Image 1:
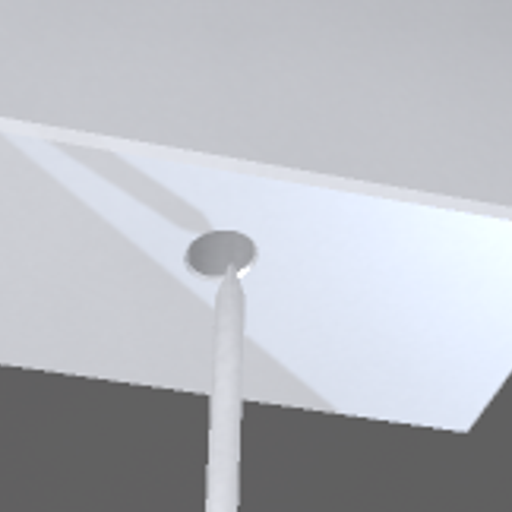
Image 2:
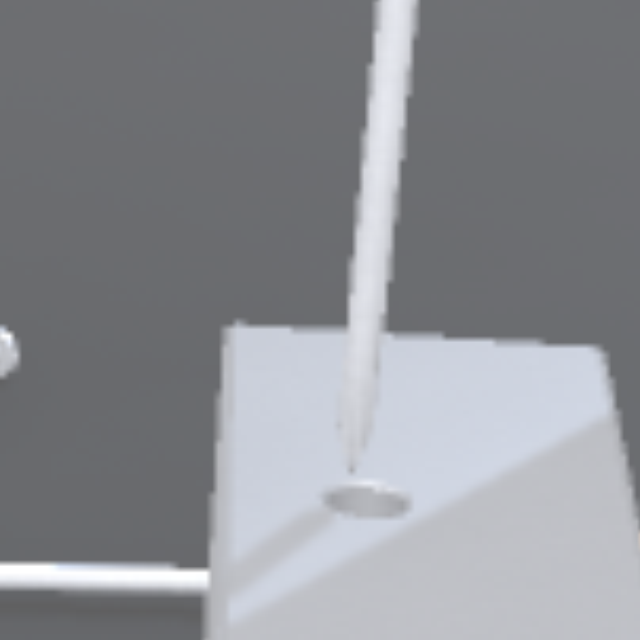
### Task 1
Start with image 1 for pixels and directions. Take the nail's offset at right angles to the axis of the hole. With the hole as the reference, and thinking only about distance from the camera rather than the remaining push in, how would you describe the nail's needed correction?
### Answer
Further from the camera
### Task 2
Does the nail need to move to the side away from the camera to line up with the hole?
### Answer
Yes
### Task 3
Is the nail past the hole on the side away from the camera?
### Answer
No
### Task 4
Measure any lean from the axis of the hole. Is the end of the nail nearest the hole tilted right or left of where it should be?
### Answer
right
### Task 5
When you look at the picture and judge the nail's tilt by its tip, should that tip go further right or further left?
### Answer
The tip should go further left.
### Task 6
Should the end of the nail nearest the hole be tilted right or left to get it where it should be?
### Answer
left
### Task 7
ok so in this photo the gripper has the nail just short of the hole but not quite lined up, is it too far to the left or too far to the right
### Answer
too far to the right
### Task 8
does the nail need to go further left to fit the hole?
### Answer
yes
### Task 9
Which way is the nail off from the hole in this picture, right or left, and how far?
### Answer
Right, 1 mm
